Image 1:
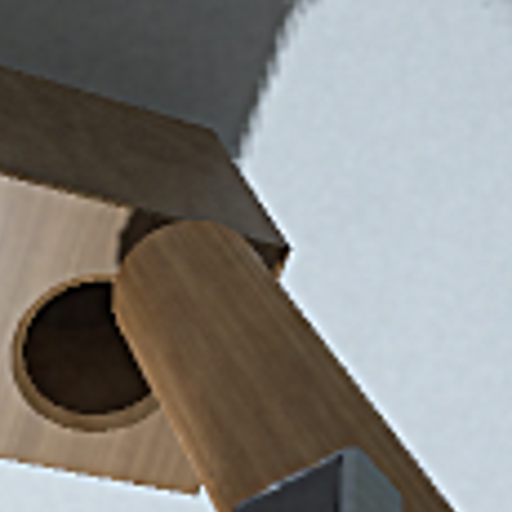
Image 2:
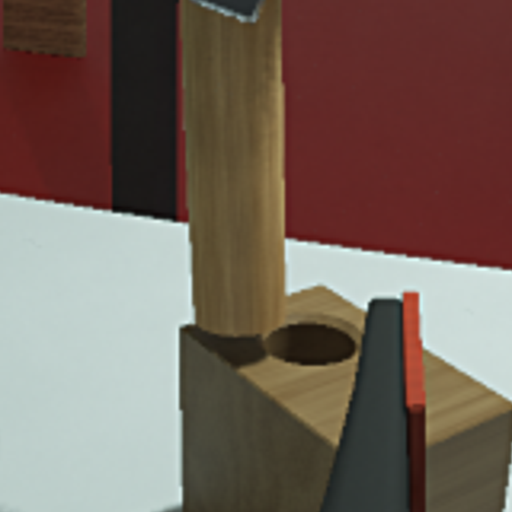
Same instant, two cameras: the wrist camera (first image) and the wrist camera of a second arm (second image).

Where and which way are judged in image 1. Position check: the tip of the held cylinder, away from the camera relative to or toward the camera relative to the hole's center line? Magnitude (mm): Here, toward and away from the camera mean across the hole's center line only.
toward, 9 mm
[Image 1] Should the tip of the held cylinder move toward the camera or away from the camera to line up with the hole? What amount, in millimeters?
away, 9 mm
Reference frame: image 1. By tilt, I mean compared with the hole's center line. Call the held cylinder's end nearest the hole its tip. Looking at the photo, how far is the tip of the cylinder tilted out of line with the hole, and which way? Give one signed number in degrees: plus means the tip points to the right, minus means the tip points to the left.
-4°
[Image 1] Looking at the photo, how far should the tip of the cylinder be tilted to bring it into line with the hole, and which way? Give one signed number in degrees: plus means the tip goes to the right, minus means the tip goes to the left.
4°
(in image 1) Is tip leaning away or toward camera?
toward
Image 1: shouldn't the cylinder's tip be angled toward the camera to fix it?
no
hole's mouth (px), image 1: [100, 354]
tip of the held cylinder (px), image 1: [189, 291]
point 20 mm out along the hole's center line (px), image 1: [119, 413]
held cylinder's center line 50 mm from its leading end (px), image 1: [295, 457]
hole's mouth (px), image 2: [310, 338]
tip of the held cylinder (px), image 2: [240, 316]
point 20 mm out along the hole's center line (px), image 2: [313, 267]
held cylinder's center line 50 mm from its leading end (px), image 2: [233, 121]
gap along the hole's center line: 8 mm
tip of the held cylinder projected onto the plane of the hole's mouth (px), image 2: [239, 343]
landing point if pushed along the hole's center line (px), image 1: [180, 272]
